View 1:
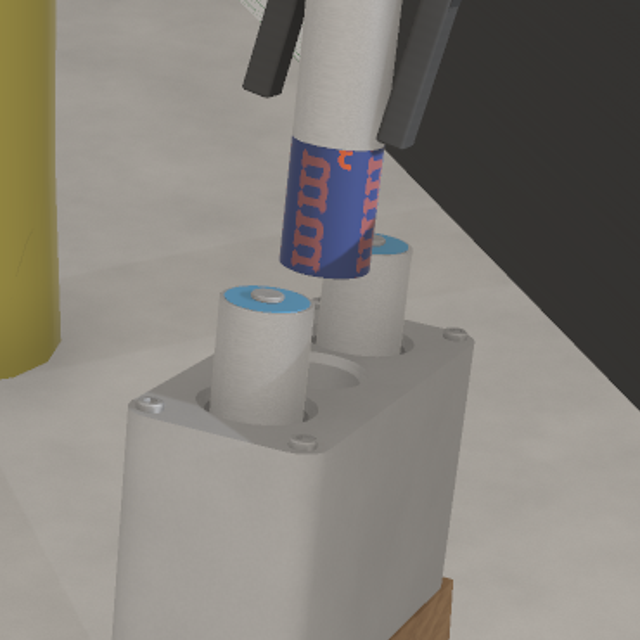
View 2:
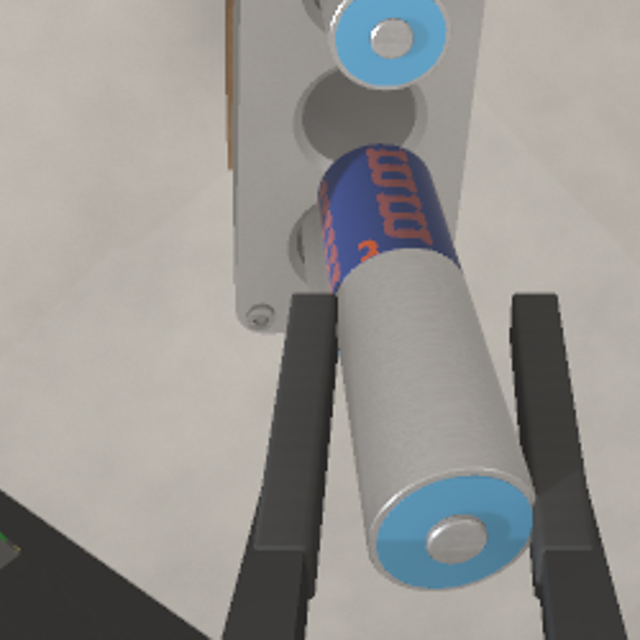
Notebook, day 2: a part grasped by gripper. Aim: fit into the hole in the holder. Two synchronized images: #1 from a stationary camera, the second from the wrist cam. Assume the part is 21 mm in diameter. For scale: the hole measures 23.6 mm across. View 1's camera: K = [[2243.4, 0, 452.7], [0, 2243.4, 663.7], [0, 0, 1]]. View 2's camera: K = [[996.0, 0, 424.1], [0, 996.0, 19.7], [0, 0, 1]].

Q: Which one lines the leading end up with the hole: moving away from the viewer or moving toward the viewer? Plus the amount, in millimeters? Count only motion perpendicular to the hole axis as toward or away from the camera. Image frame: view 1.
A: 0.2 mm away
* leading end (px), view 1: (324, 266)
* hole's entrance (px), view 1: (310, 369)
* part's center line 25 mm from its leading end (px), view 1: (336, 159)
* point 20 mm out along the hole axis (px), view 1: (319, 287)
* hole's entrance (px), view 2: (361, 121)
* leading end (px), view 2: (375, 192)
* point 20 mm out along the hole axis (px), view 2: (374, 176)
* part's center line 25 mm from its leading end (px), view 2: (396, 283)
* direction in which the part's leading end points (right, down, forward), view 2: [-0.18, -0.42, 0.89]
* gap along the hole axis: 25.1 mm
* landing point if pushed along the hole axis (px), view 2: (358, 121)
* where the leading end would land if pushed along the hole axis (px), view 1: (313, 370)

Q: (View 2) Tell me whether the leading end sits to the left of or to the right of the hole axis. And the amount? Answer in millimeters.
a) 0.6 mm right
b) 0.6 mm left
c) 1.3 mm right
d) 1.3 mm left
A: b

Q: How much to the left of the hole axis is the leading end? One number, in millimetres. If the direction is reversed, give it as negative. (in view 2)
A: 0.6
